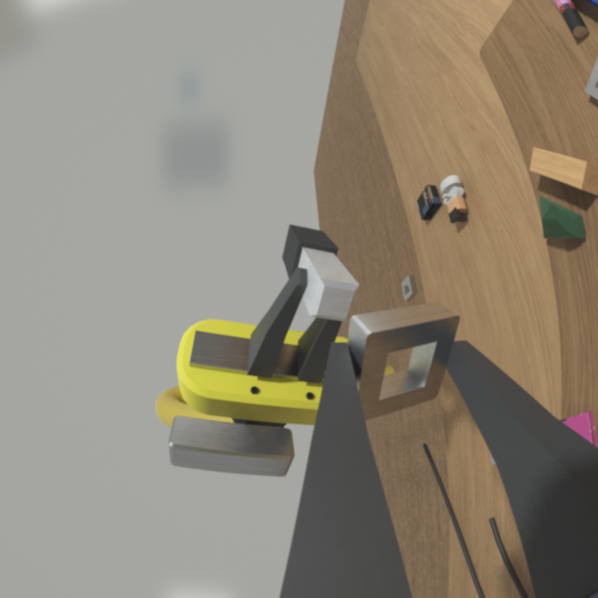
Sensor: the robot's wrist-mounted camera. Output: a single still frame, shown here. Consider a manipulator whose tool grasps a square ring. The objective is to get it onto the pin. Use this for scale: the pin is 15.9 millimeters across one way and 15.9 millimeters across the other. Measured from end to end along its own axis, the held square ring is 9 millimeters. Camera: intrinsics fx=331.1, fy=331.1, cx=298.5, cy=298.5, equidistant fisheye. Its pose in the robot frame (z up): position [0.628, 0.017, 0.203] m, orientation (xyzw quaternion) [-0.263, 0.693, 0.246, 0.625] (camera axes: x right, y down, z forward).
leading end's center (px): (391, 353)
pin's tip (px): (335, 302)
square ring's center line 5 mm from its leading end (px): (399, 362)
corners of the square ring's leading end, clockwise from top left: (349, 315), (440, 300), (420, 381), (340, 403)
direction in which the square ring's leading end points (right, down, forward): [-0.30, -0.42, 0.86]
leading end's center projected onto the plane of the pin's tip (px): (359, 306)
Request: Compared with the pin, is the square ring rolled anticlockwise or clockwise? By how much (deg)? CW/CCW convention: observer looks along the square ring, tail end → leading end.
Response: anticlockwise, 12.7 deg
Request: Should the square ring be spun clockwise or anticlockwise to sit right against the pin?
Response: clockwise
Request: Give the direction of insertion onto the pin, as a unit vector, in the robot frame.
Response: [0.95, 0.32, 0.03]
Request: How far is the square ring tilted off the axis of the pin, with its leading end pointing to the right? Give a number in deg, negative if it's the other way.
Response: -10.3
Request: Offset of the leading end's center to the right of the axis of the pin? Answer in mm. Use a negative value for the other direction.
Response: 9.6
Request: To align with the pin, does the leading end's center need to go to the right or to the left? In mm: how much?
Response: left, 9.6 mm
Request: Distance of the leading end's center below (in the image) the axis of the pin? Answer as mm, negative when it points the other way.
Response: 2.2
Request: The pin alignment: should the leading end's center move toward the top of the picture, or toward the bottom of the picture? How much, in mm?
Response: up, 2.2 mm
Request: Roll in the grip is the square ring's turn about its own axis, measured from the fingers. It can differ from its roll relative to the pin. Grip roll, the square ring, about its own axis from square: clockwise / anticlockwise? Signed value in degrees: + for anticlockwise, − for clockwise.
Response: -0.6
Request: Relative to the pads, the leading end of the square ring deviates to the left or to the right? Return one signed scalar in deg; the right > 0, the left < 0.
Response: -19.1
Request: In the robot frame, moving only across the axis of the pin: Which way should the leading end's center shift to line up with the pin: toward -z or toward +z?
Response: +z
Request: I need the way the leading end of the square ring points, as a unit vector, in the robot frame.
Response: [0.93, 0.28, 0.21]
